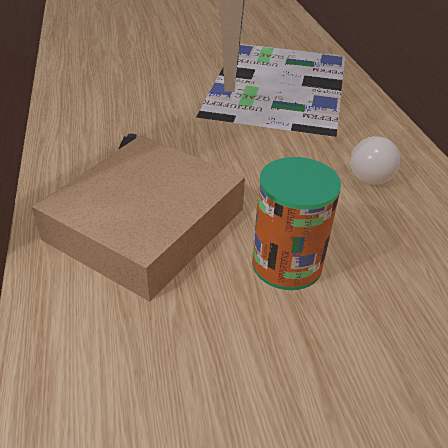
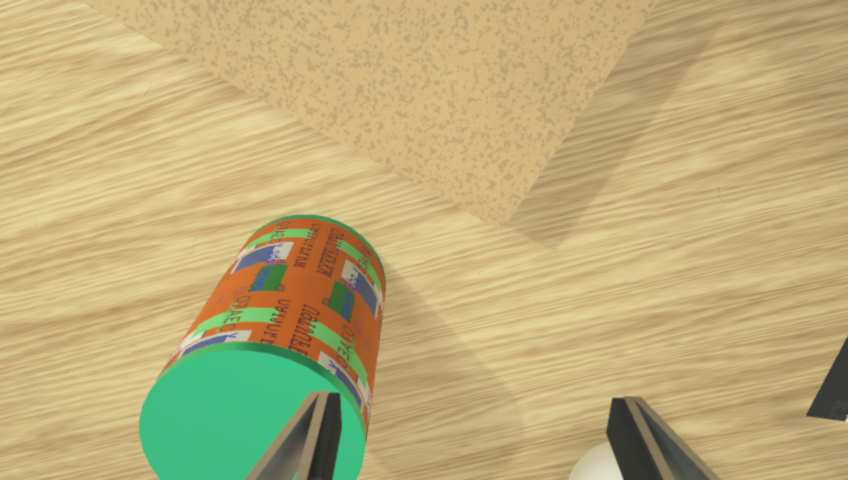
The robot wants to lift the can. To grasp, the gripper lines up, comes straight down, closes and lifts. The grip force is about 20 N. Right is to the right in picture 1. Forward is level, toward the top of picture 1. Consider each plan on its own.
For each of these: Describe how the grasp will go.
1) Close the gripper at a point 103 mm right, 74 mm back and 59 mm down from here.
The fingers miss it, and close on air.
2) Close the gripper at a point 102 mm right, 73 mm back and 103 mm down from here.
It slips out as the fingers close.
